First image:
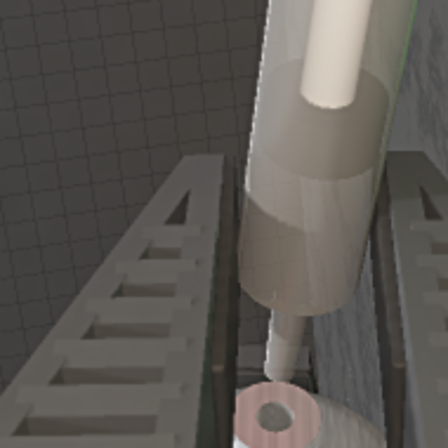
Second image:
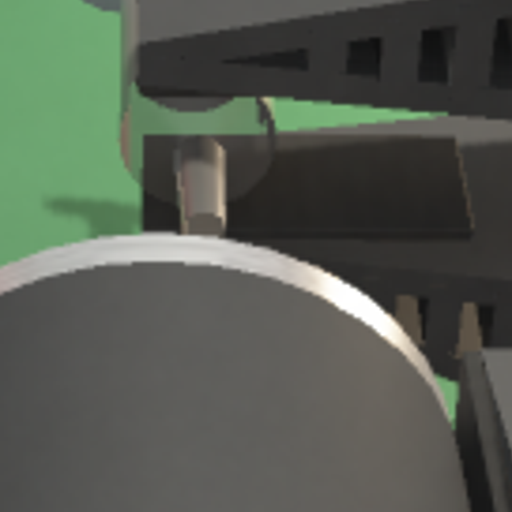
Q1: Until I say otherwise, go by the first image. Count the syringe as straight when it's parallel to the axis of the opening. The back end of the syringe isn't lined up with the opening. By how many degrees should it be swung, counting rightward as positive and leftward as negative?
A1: -4°

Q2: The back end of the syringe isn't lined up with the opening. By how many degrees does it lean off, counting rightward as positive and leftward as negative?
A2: +4°

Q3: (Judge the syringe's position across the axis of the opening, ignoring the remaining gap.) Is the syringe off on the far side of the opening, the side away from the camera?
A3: No

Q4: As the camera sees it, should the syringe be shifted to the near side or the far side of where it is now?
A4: the far side

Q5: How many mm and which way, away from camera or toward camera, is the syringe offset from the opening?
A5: 4 mm toward the camera.
